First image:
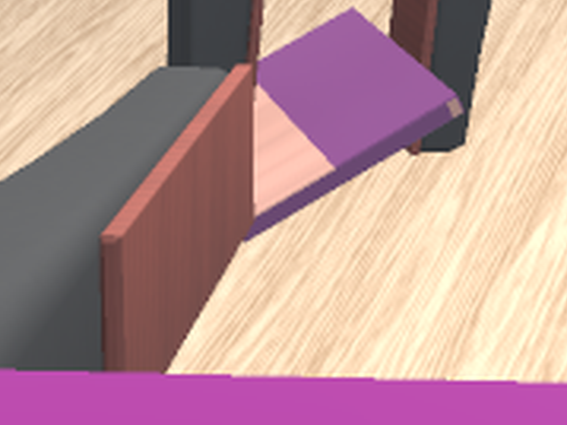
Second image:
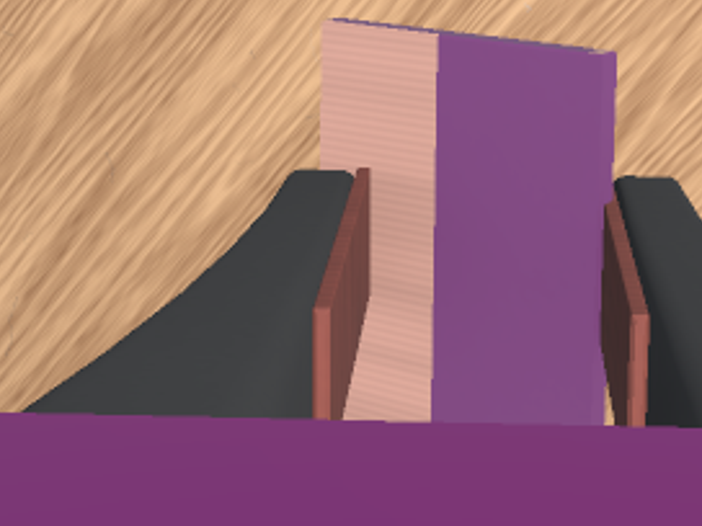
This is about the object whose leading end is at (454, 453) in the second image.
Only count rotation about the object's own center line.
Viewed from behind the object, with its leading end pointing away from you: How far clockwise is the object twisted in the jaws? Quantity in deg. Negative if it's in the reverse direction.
32
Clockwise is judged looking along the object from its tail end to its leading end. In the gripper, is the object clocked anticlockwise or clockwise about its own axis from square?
clockwise
